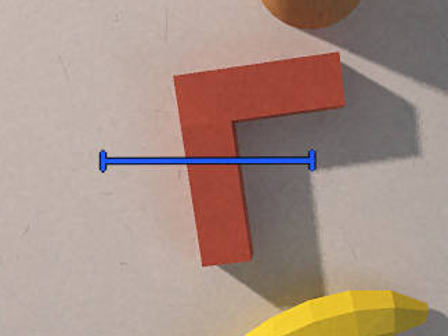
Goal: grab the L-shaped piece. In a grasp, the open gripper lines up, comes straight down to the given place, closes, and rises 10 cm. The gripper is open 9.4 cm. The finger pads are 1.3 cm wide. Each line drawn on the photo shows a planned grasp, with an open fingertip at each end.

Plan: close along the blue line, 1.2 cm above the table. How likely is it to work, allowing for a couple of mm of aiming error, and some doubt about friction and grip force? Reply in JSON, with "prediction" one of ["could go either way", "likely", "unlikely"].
{"prediction": "likely"}
